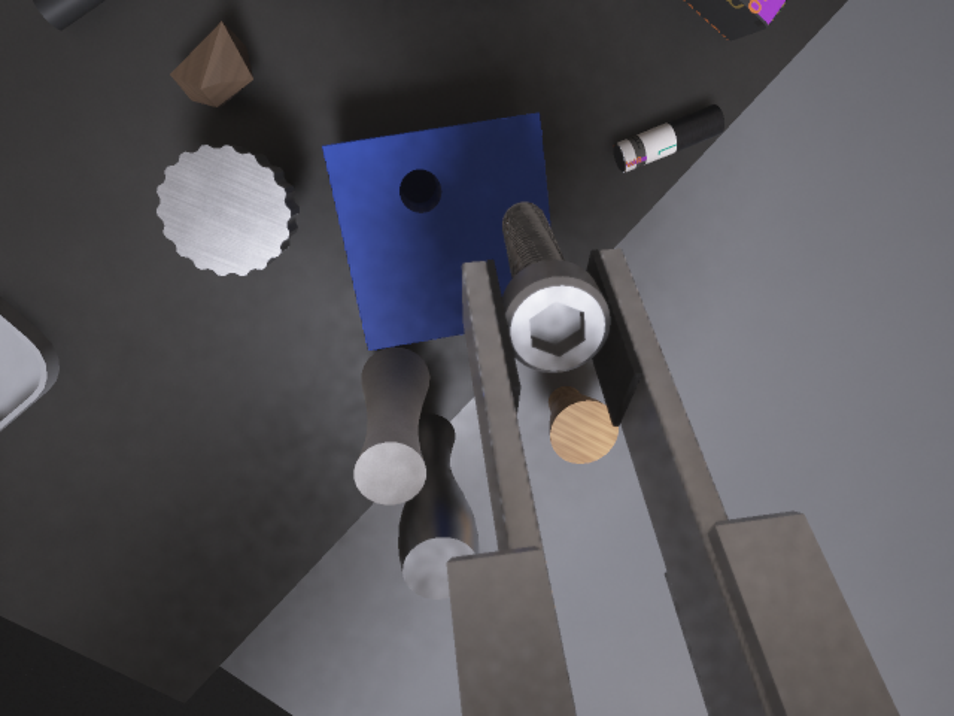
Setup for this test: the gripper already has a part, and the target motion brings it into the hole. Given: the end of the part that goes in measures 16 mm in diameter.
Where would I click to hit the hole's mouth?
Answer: (420,191)
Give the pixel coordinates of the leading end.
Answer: (523,223)
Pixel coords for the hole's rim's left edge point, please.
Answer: (399,191)
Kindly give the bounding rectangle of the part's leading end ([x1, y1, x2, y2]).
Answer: [503, 202, 543, 242]
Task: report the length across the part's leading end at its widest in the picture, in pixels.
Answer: 41 px
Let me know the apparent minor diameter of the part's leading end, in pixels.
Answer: 39 px
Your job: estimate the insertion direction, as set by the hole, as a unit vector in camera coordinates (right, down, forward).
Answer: [-0.11, -0.33, 0.94]
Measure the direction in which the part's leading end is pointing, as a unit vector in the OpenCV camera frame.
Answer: [-0.02, -0.49, 0.87]
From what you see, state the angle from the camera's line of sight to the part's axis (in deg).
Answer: 17°
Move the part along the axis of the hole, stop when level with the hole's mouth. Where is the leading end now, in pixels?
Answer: (510,215)
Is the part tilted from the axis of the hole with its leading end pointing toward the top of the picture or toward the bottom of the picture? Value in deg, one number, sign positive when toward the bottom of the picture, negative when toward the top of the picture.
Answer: -10
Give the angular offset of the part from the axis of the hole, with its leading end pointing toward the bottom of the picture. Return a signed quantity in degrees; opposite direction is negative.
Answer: -10
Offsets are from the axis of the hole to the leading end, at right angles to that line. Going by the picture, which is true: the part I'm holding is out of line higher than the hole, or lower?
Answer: lower
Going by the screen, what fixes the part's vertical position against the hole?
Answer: Bring it higher
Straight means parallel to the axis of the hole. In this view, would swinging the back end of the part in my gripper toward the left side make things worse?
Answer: Yes
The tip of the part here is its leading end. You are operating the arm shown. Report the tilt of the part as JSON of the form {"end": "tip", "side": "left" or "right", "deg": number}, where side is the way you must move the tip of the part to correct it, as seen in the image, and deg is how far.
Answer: {"end": "tip", "side": "left", "deg": 5}
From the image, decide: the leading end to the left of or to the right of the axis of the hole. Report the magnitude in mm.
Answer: right, 36.0 mm
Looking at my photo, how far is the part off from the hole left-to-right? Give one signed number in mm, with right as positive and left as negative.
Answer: +36.0 mm
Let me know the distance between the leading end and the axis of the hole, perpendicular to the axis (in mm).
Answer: 37.2 mm
